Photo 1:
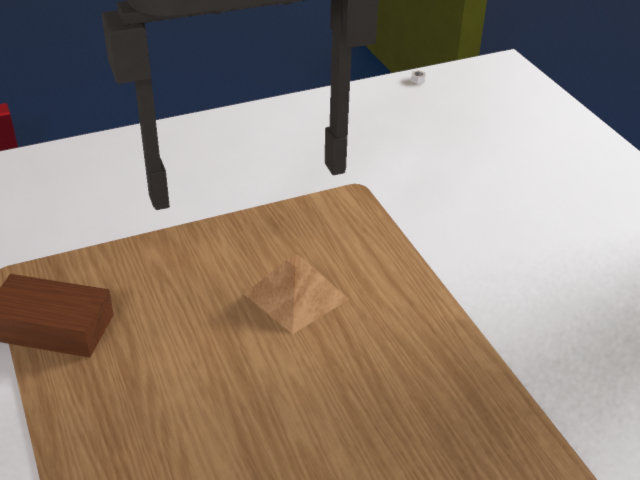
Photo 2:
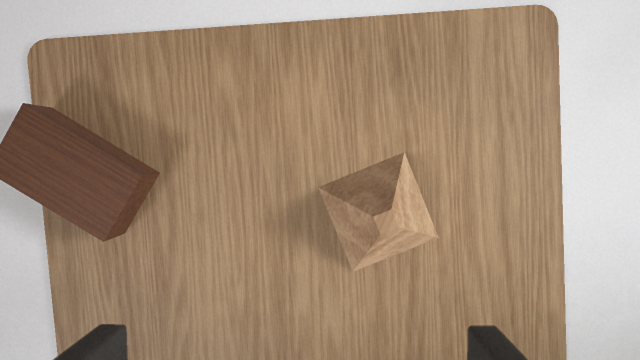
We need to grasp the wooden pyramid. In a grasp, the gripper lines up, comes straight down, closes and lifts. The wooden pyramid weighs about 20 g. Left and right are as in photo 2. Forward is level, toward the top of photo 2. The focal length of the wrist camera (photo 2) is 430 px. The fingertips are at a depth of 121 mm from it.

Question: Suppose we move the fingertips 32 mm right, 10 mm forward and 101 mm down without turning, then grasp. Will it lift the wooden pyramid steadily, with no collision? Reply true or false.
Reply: false

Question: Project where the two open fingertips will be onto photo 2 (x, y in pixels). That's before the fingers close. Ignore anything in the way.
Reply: [282, 241] and [468, 241]

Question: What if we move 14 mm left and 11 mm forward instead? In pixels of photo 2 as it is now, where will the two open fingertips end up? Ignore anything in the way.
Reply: [78, 311] and [416, 312]

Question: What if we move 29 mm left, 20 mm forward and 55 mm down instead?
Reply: [119, 240] and [353, 240]

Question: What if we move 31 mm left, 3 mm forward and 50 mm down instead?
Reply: [109, 283] and [347, 283]

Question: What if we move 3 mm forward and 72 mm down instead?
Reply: [203, 270] and [415, 270]

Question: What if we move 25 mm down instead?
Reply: [164, 315] and [444, 315]

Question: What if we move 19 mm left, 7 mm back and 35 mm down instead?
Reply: [121, 324] and [382, 325]

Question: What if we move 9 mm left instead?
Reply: [96, 348] and [434, 350]
